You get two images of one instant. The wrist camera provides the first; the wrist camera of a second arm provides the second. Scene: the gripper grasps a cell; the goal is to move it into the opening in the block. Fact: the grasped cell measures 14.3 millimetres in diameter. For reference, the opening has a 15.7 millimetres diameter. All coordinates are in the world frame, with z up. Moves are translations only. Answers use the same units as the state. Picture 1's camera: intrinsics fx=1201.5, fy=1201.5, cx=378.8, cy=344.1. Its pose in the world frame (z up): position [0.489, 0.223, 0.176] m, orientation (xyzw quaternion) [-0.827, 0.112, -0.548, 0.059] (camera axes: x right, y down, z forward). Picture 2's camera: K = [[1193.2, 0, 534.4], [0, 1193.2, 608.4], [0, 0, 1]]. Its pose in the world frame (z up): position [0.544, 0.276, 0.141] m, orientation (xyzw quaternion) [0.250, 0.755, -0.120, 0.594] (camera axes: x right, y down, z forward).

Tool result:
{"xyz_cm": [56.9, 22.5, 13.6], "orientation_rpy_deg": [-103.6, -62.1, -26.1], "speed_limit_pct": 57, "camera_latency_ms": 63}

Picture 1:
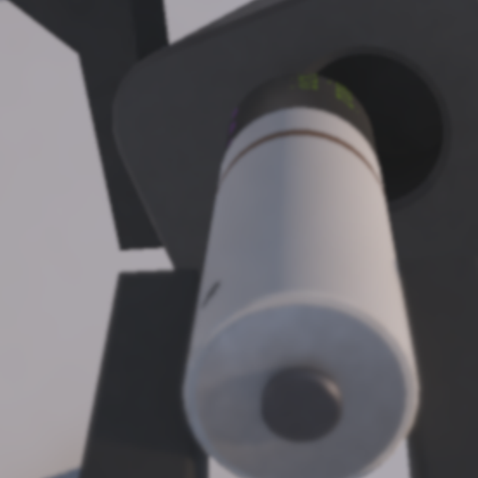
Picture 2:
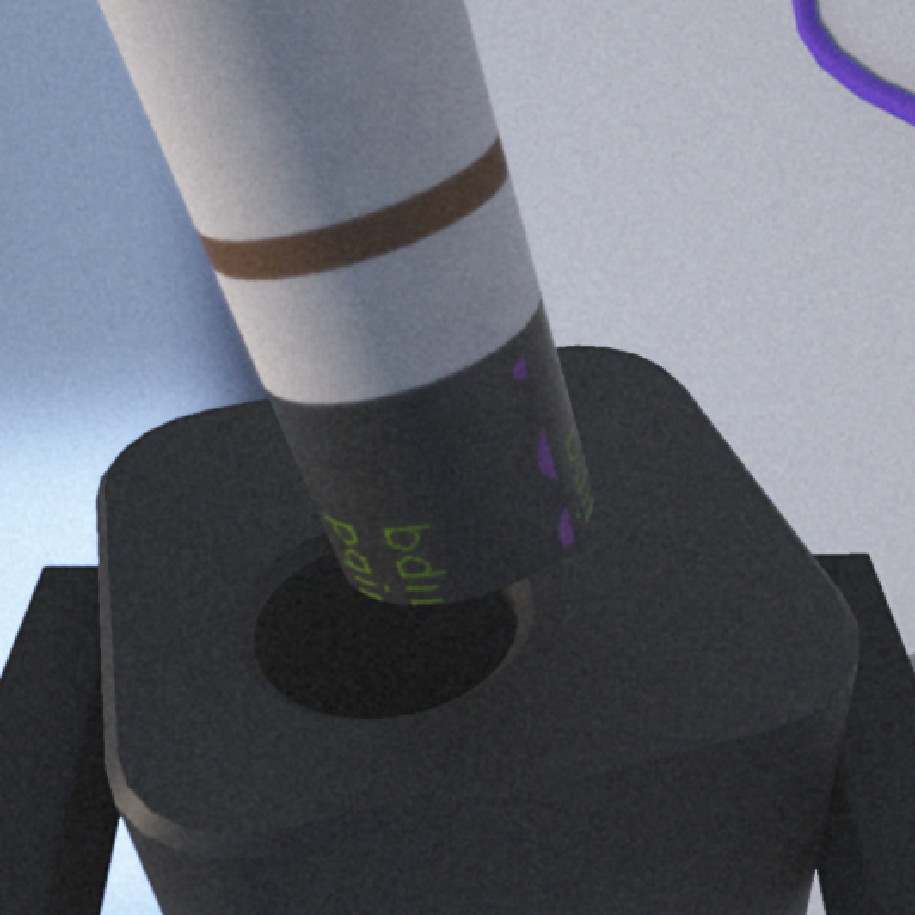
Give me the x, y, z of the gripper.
[56.9, 22.5, 13.6]
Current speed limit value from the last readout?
57%
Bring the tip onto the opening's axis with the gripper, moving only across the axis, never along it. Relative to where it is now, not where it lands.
[0.1, -0.2, 0.5]
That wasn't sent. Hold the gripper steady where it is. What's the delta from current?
[0.0, 0.0, 0.0]
